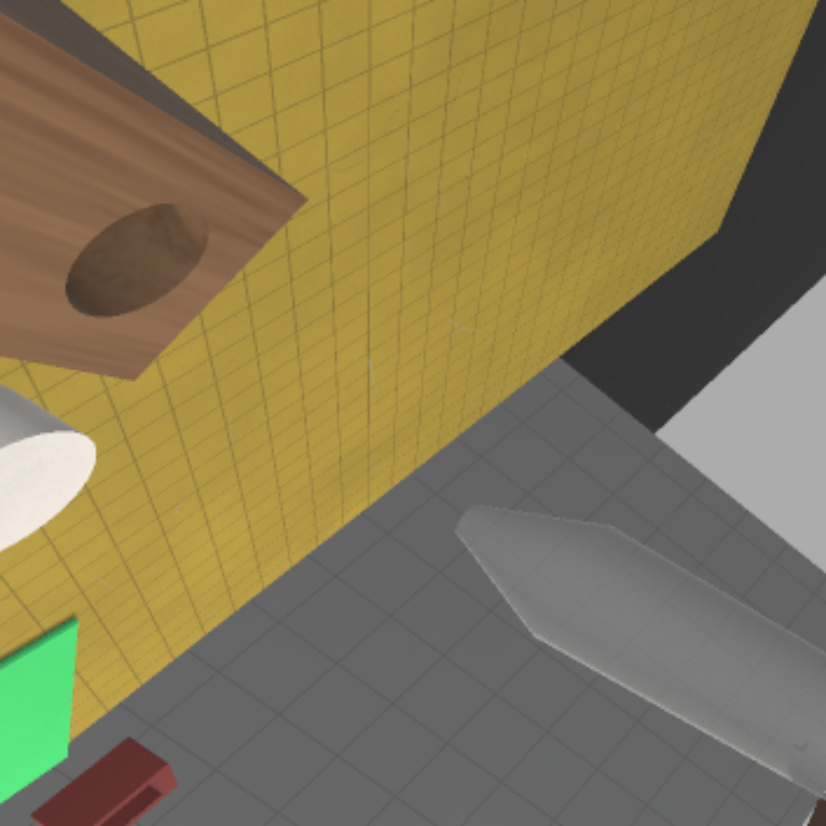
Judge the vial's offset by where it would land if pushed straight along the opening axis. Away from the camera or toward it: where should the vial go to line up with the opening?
Away from it
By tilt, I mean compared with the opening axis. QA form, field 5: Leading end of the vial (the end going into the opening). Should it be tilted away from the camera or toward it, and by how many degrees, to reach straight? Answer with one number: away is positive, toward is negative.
-2°
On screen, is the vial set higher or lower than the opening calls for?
lower
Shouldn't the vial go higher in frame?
Yes
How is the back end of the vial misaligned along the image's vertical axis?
Tilted up
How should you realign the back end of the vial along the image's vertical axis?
Tilt it down
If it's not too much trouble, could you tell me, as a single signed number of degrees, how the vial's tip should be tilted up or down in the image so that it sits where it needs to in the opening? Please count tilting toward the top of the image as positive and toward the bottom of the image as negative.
+8°
